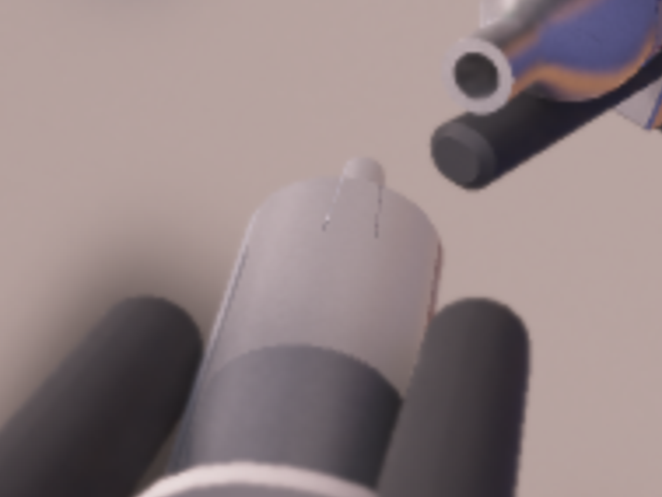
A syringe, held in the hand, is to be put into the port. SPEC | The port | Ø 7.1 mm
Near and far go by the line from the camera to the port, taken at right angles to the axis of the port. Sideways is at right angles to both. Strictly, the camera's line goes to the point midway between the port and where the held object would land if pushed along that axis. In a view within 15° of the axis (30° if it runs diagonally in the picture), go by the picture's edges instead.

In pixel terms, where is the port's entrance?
(476, 76)
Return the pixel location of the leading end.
(364, 172)
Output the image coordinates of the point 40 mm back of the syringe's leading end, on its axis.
(298, 445)
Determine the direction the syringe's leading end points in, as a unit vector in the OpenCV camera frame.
[-0.02, -0.57, 0.82]
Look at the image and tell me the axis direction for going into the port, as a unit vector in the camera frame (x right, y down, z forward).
[0.32, -0.29, 0.90]
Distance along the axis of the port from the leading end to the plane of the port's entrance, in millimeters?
33.7 mm
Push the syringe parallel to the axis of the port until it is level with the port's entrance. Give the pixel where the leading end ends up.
(485, 87)
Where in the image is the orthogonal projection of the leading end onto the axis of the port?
(353, 158)
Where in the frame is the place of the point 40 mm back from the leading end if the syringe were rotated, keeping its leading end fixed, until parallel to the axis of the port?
(139, 331)
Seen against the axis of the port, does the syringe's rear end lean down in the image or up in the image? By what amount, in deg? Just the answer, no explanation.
down, 25°
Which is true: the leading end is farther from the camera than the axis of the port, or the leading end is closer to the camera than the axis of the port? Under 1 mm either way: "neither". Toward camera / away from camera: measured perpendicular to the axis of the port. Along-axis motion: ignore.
neither
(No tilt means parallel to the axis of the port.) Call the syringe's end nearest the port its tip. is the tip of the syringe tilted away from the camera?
yes
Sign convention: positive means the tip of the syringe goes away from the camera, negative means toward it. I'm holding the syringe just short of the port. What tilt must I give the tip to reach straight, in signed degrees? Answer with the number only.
-5
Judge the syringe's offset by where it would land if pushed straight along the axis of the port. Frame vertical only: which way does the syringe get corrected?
Toward the top
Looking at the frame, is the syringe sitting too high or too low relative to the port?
Too low
